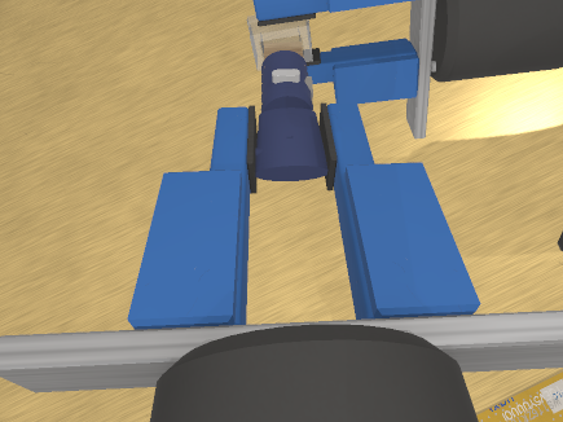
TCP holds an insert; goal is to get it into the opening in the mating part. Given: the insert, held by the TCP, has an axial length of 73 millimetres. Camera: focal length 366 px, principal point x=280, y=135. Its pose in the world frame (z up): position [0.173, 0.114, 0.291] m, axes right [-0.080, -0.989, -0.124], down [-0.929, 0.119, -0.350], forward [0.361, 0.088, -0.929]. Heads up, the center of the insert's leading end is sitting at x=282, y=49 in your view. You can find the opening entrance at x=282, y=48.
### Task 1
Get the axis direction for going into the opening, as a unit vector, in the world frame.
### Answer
[0.83, 0.04, -0.55]
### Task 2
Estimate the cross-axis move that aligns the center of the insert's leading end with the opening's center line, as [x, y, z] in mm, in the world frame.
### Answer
[0.0, 0.2, 0.0]
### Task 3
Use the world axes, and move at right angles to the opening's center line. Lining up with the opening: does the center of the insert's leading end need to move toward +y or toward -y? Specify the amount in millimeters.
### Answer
+y, 0.2 mm
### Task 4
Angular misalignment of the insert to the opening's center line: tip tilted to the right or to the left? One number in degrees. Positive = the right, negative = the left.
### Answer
1
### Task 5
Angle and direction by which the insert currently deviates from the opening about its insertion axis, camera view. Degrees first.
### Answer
8° clockwise
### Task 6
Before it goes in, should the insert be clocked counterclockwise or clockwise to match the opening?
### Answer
counterclockwise
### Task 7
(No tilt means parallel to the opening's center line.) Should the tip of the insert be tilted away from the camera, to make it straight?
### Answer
Yes
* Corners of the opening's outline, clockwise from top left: x=260, y=43, x=300, y=36, x=302, y=54, x=264, y=61
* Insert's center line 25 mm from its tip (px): x=285, y=82
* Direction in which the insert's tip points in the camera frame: [-0.04, -0.70, 0.71]
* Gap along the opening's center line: 0.8 mm
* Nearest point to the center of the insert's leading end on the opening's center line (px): x=282, y=49
